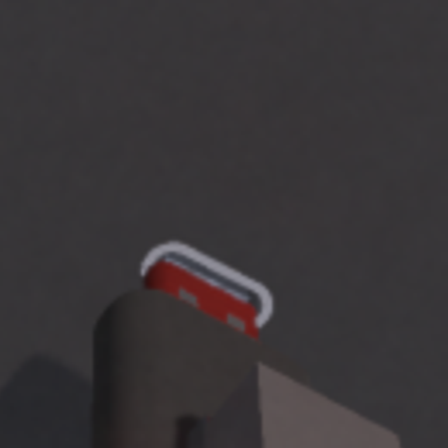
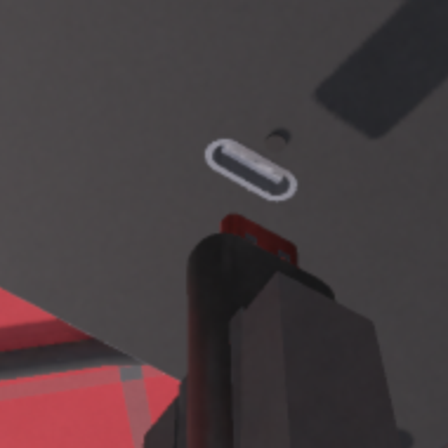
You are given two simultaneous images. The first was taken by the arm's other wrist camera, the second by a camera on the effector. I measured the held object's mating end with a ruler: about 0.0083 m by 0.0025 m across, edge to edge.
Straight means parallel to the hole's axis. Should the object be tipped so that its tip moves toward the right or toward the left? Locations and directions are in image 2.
Its tip should move toward the right.
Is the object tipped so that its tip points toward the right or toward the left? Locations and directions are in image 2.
Its tip points toward the left.
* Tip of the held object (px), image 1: [200, 295]
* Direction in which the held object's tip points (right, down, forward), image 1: [0.02, -0.66, 0.75]
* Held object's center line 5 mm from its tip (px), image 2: [260, 266]
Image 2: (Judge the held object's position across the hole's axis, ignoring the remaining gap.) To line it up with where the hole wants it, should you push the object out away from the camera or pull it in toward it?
Pull in
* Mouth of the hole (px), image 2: [251, 170]
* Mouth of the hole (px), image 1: [207, 288]
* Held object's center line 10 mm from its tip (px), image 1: [203, 385]
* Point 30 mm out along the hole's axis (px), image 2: [226, 385]
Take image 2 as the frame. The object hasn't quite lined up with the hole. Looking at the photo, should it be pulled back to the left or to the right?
It should be pulled back to the left.
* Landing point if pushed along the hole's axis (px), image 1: [189, 249]
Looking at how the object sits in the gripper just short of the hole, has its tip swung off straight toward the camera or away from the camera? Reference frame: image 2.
Its tip has swung 5° away from the camera.
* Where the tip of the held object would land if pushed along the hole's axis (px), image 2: [263, 195]
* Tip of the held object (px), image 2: [259, 236]
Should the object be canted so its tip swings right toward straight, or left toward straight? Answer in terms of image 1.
Left
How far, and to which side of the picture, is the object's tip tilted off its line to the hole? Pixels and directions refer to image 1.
6° to the right
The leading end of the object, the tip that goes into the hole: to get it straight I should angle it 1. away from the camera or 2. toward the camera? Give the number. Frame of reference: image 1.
1
